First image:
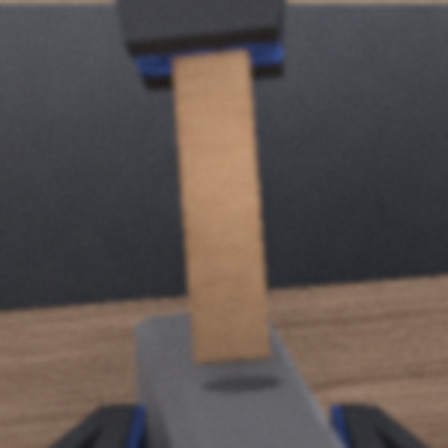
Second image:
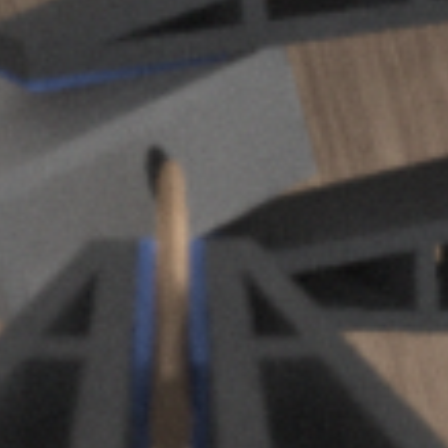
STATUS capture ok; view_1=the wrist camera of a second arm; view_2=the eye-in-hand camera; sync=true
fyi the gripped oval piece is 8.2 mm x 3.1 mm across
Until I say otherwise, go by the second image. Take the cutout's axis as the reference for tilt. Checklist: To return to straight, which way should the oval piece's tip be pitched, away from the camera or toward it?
The tip should be pitched 27.2° toward the camera.

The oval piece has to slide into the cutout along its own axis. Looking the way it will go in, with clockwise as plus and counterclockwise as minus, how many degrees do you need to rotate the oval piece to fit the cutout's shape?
-16.8°

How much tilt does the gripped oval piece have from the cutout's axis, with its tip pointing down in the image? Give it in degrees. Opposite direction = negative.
-18.6

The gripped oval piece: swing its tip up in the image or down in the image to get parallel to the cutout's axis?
down

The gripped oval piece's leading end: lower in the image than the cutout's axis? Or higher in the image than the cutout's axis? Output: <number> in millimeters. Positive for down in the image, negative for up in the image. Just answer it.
1.3

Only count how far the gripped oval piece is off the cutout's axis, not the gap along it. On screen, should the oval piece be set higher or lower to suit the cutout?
higher

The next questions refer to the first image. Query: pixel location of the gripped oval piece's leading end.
(232, 360)

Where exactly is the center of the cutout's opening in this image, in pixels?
(242, 384)

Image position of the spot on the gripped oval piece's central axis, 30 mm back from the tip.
(212, 81)

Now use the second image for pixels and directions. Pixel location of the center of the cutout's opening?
(162, 180)

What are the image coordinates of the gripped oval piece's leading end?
(171, 196)

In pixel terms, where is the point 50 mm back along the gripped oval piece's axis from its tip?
(170, 411)

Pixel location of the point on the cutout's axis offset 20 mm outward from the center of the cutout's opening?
(265, 210)

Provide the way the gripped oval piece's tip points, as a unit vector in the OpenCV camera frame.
[-0.02, -0.42, 0.91]

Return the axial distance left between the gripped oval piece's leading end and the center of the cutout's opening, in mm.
2.5 mm

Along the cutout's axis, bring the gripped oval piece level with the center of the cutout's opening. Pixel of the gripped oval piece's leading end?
(159, 192)

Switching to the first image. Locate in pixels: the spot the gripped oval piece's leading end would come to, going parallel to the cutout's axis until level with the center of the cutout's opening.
(231, 381)
